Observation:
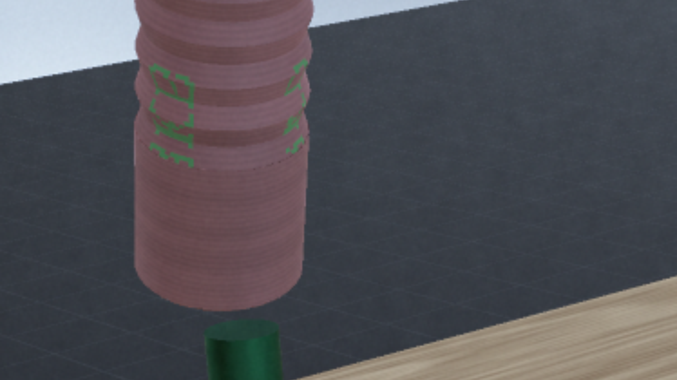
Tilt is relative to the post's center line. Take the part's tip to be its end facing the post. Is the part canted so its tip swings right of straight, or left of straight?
Left

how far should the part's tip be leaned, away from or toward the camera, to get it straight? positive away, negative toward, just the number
-19°

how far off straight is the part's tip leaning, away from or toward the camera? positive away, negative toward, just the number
+19°

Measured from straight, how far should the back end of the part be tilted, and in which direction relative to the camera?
19°, away from the camera

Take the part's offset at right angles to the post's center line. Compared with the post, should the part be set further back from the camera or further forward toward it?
Further back

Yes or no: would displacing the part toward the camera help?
No

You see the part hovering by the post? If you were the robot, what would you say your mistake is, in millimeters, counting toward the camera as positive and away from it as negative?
+2.0 mm

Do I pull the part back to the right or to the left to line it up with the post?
right
